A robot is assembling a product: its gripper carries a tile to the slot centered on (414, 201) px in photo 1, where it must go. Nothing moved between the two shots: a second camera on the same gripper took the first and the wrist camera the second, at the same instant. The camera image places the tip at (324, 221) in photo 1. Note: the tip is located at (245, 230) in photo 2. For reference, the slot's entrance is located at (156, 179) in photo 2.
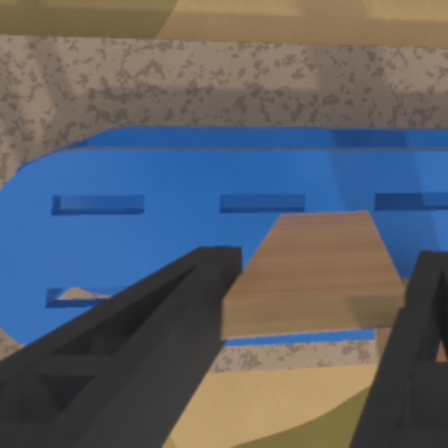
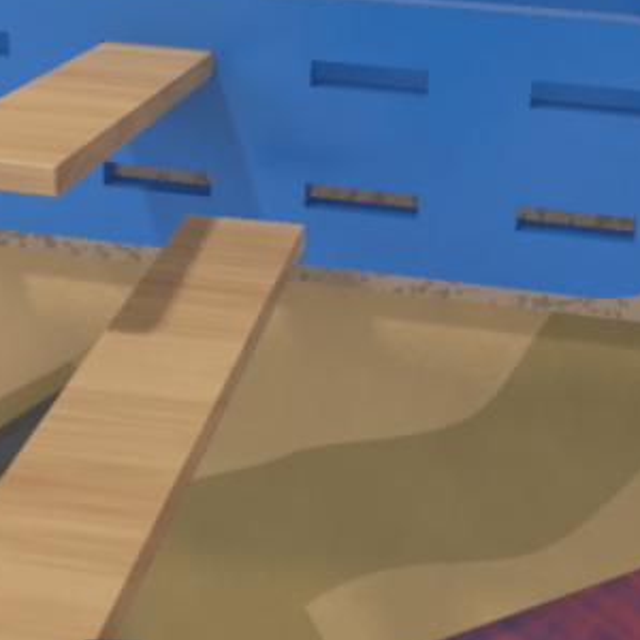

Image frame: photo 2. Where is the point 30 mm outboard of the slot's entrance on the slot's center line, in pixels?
(82, 247)
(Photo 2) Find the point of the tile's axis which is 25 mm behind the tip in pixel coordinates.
(190, 324)
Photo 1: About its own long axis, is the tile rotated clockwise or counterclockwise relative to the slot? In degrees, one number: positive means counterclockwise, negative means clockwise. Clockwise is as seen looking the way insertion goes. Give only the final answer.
1.5
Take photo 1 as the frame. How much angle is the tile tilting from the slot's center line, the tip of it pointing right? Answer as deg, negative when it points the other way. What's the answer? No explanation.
-0.9
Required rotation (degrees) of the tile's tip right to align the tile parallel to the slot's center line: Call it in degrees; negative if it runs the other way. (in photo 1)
0.9
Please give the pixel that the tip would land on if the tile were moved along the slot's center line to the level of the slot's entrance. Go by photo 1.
(326, 203)
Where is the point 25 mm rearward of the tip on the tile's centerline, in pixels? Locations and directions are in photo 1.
(323, 234)
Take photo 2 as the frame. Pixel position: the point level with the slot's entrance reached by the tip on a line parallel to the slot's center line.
(275, 190)
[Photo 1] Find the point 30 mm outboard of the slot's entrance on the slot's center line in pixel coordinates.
(425, 233)
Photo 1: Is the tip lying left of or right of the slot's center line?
Left
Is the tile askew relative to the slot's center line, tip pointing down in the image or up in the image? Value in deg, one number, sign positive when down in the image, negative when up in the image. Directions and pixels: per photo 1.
6.8
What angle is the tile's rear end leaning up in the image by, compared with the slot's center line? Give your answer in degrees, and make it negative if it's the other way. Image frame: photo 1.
6.8
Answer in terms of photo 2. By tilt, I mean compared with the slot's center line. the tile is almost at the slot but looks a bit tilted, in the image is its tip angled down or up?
its tip is angled up.
